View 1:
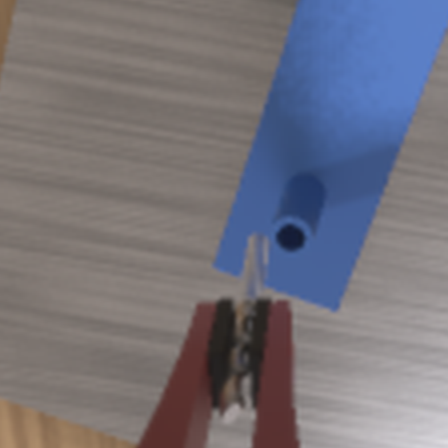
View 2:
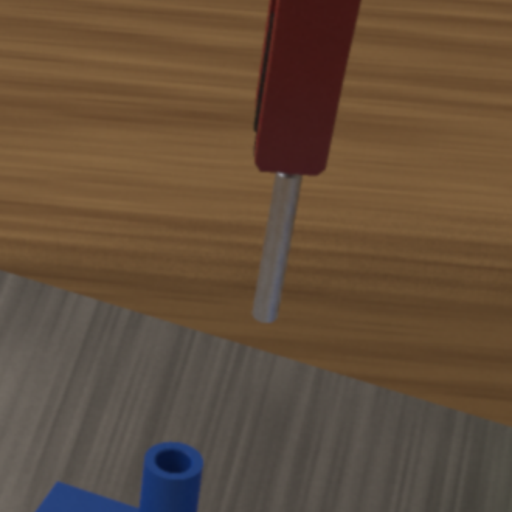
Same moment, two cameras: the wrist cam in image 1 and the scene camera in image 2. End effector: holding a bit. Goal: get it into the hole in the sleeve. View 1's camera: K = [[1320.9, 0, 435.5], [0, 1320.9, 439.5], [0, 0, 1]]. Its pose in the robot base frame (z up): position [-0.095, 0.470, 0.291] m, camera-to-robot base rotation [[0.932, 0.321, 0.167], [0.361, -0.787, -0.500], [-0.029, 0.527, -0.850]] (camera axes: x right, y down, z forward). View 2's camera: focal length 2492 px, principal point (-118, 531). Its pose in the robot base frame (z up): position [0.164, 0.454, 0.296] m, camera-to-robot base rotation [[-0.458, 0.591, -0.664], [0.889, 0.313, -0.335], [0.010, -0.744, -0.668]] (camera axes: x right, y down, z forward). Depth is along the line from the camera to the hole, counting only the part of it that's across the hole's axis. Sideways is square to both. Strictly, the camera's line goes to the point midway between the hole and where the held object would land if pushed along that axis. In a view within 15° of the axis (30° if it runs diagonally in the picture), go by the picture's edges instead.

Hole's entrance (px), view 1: (291, 238)
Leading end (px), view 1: (259, 242)
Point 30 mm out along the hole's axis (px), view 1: (268, 312)
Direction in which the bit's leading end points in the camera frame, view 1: [-0.05, -0.51, 0.86]
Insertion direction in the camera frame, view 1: [0.03, -0.53, 0.85]
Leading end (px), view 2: (264, 316)
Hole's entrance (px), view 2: (173, 460)
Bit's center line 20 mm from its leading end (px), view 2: (285, 198)
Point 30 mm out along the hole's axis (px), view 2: (193, 286)
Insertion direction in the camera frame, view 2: [-0.01, 0.74, 0.67]
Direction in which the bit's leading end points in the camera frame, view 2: [-0.02, 0.69, 0.73]
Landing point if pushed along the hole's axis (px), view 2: (244, 459)
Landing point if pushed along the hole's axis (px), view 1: (279, 185)

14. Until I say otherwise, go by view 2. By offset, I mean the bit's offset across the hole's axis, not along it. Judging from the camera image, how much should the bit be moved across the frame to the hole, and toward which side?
9.7 mm toward the left

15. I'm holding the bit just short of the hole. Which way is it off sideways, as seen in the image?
Right.

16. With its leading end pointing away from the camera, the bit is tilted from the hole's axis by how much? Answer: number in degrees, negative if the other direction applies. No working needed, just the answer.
+5

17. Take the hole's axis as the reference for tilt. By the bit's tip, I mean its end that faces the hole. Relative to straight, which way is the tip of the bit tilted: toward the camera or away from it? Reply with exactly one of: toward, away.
away

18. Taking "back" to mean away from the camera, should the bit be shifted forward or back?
forward

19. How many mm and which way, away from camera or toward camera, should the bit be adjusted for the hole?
2.2 mm toward the camera.

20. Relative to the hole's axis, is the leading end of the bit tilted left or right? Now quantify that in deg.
Left, 1°

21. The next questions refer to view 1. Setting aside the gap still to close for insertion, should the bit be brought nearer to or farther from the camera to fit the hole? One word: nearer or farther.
farther

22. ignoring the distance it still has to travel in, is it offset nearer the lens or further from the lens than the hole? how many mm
nearer the lens, 8.7 mm
